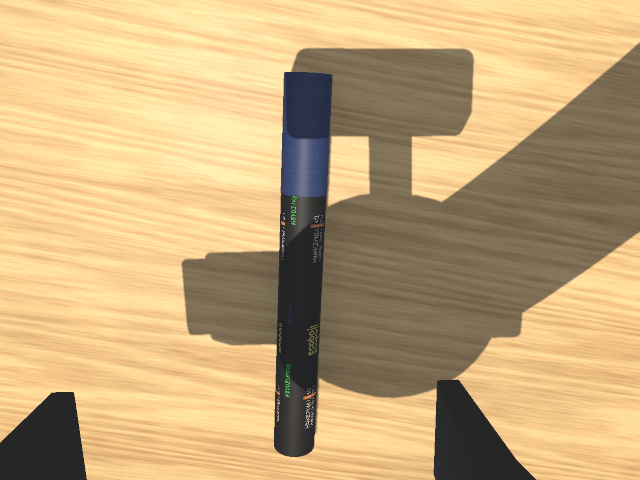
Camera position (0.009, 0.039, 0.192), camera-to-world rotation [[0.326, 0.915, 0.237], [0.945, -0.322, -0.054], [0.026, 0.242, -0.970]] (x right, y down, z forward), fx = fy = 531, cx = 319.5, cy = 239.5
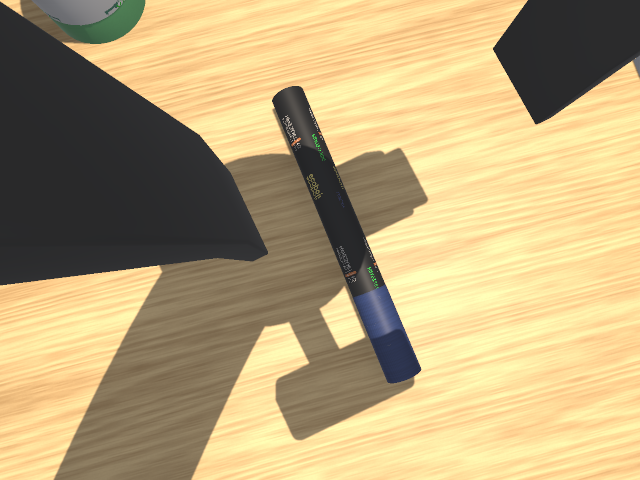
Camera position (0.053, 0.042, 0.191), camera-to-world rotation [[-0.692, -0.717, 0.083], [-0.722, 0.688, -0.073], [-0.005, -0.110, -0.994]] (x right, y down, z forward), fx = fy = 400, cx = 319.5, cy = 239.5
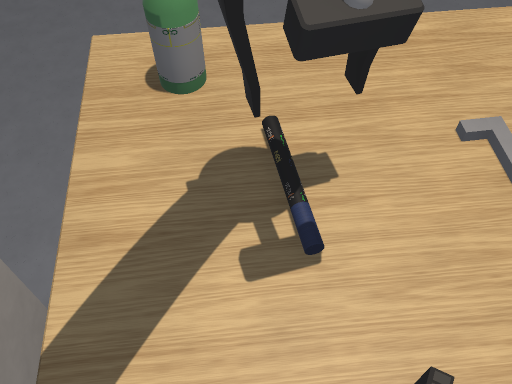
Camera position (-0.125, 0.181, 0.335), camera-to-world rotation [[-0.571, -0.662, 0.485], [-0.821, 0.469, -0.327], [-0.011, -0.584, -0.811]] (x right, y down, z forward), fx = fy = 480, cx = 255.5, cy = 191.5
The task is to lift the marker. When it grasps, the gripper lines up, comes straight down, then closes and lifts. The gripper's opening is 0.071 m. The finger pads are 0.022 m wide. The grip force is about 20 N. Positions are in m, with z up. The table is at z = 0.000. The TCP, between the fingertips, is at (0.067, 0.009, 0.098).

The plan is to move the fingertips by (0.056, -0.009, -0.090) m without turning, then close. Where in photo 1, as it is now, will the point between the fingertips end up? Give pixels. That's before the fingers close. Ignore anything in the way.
(308, 422)

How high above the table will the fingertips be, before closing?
0.008 m

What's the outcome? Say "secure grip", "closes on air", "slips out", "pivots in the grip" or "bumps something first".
secure grip
